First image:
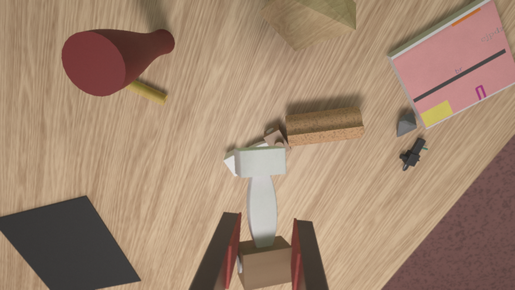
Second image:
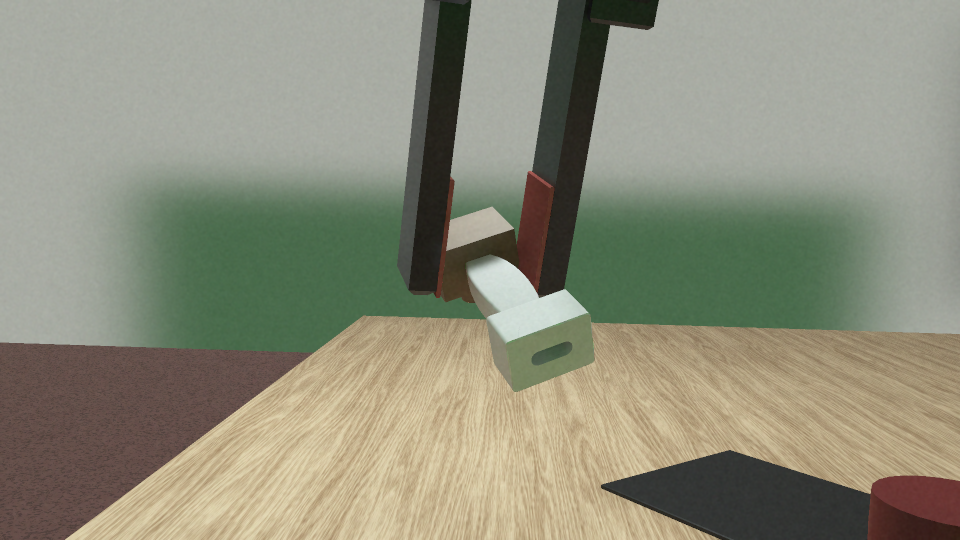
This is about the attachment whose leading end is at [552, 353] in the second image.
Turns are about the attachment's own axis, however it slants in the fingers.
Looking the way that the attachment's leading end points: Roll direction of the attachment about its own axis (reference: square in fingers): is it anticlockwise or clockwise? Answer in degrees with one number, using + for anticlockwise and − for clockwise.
-19.2

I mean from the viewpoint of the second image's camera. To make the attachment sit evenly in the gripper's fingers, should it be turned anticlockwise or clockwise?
clockwise
